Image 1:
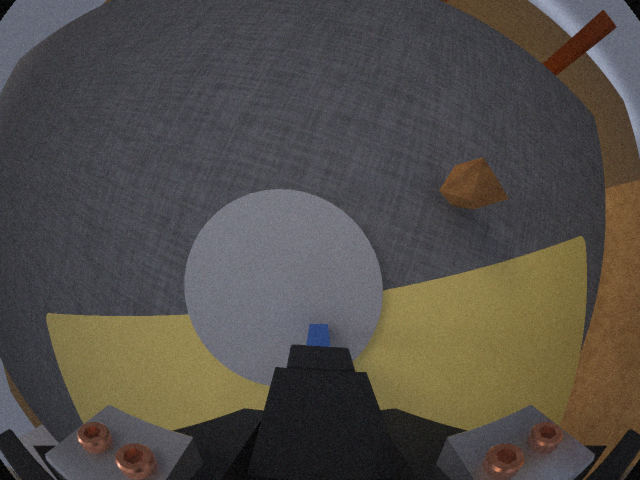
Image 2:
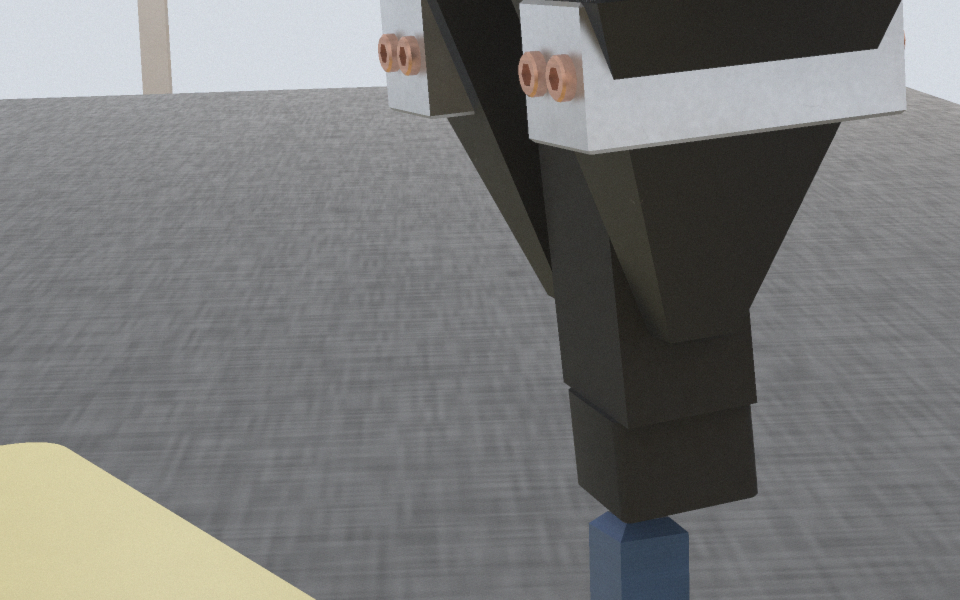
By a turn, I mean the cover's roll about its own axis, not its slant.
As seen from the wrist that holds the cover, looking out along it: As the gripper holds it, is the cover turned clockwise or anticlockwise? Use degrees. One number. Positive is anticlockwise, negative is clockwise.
-5
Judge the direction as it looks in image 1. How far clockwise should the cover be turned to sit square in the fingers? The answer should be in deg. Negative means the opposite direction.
-5
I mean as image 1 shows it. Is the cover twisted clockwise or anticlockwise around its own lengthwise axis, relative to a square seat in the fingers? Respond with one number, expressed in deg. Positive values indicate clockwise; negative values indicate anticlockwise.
5
